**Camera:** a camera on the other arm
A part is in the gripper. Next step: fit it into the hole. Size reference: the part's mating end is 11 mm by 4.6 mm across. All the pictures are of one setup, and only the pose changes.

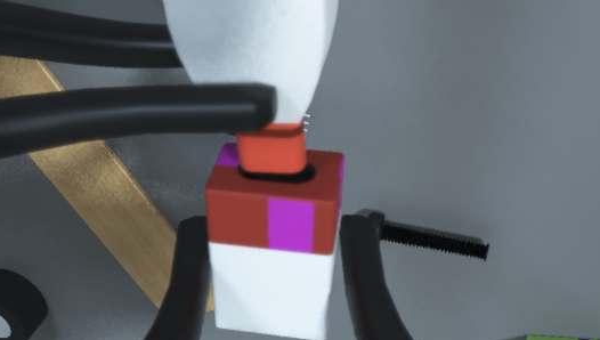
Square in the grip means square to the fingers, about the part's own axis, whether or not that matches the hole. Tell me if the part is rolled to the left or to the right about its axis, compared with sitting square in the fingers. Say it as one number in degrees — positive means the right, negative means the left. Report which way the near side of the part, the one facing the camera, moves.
-4
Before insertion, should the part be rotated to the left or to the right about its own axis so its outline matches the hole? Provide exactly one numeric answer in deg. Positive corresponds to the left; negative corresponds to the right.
-2
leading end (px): (273, 164)
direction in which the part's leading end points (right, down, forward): [0.10, 0.73, 0.67]

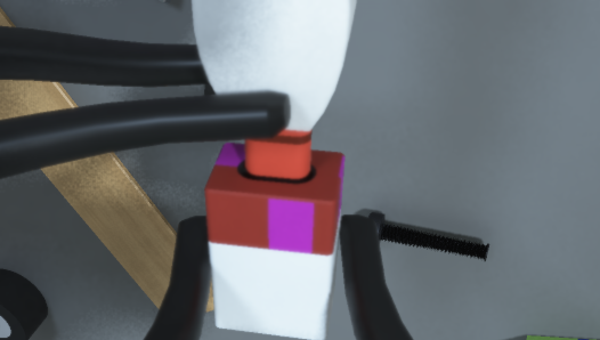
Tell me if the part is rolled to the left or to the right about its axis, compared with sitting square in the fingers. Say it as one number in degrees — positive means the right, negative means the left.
0
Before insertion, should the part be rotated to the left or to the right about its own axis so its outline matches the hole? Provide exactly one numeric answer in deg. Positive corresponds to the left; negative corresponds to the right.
0
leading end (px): (277, 169)
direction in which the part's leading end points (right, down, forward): [0.02, 0.74, 0.67]

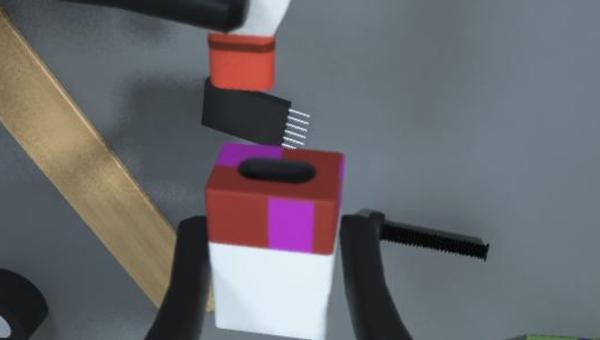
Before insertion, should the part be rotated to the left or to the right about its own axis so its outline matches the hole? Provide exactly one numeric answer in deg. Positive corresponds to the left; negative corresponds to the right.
0
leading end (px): (242, 83)
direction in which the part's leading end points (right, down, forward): [0.01, 0.75, 0.66]

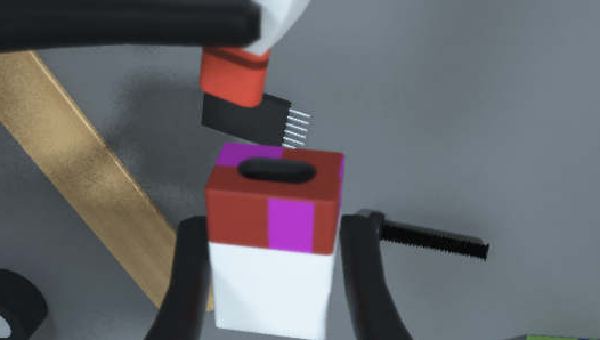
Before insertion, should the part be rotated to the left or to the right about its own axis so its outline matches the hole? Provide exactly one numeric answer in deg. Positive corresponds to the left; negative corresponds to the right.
-14
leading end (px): (229, 93)
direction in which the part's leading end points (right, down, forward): [-0.15, 0.71, 0.69]

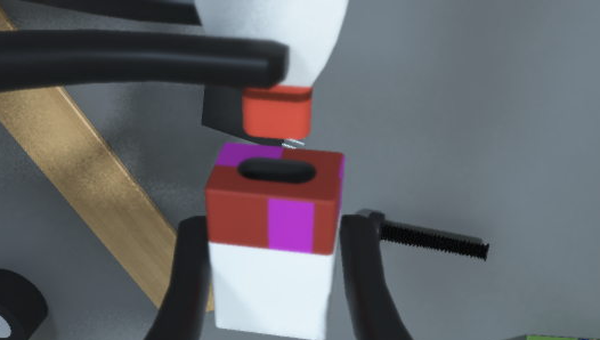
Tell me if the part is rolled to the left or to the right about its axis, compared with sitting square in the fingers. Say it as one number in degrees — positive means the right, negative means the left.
0
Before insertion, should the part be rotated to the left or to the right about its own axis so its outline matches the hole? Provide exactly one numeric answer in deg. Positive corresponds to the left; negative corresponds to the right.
0
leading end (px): (276, 131)
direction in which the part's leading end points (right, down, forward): [0.01, 0.74, 0.67]

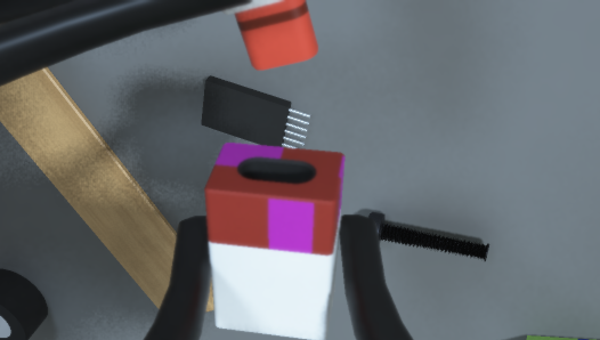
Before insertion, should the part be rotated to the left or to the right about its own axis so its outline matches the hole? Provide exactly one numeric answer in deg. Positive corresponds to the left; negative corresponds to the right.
0
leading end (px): (285, 59)
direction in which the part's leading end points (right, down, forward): [0.30, 0.75, 0.59]

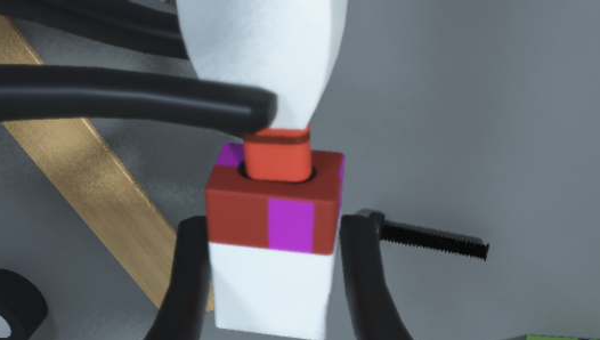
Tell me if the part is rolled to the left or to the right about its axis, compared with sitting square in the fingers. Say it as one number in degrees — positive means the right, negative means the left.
3
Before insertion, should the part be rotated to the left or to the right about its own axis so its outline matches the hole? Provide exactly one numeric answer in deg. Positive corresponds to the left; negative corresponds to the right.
-4
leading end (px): (278, 173)
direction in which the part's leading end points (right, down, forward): [0.09, 0.79, 0.60]

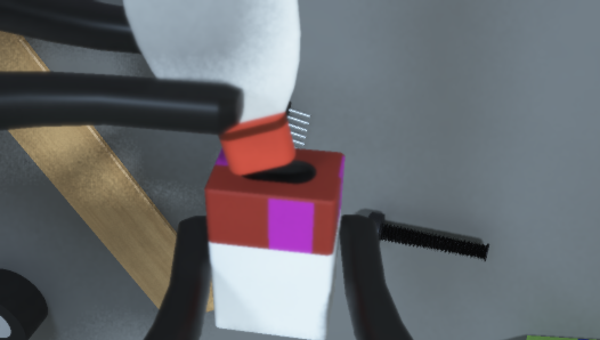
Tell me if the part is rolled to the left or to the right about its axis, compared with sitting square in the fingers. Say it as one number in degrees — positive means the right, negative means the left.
13
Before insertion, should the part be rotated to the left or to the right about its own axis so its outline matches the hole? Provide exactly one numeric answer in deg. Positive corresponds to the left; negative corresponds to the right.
13
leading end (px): (262, 162)
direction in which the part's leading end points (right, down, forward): [0.24, 0.71, 0.66]
